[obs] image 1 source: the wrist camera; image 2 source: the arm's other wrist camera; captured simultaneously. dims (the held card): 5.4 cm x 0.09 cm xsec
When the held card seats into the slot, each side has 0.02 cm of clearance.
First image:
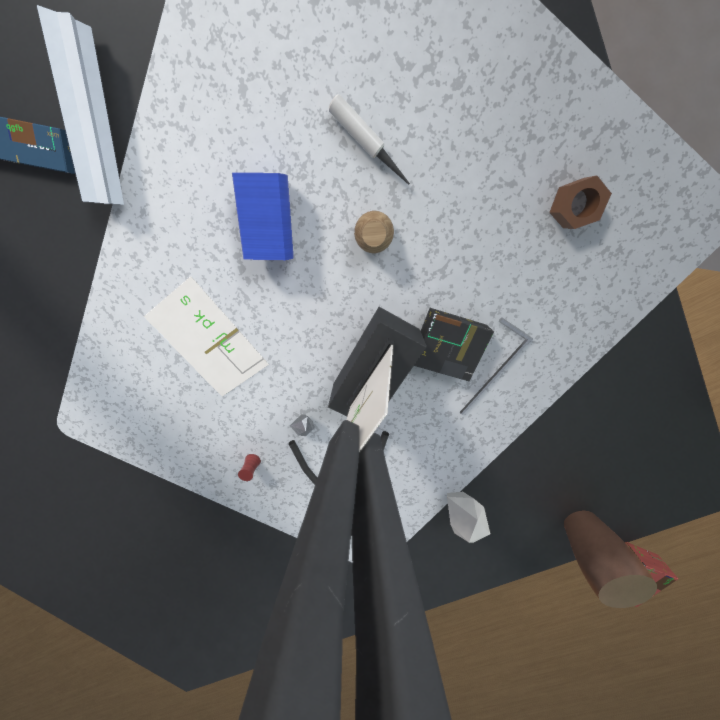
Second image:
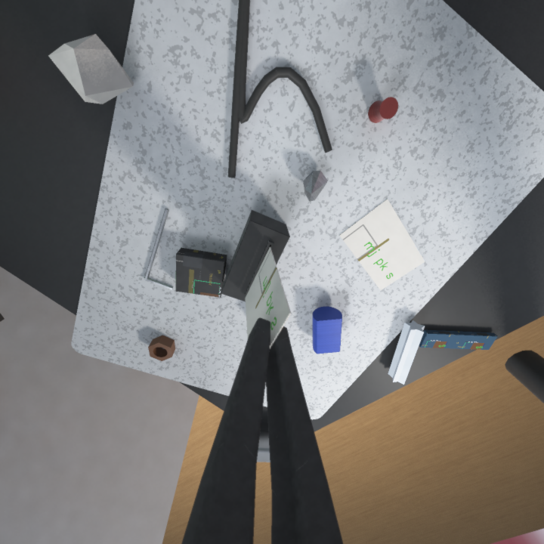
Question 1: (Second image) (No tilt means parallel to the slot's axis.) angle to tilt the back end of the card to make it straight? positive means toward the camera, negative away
+2°
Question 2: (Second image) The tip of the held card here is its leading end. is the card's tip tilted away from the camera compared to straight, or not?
no
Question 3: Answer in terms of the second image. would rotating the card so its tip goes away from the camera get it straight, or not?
yes
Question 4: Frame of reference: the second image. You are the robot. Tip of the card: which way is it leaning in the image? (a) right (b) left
b
